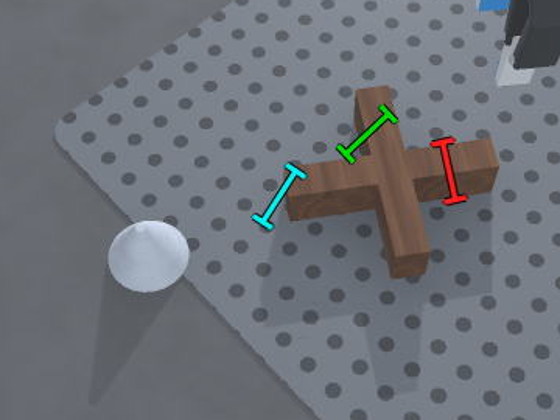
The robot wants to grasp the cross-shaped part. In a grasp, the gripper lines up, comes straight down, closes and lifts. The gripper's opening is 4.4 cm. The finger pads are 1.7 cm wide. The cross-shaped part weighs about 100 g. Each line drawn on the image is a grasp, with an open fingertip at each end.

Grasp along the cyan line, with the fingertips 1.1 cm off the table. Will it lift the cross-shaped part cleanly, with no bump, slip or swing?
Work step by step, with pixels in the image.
Open fingertips: (262, 221) and (295, 170)
Way in: clear.
The fingers overlap it by 2.0 cm from their tips.
They meet a corner or a slope.
That's too steep for friction to hold.
Answer: No
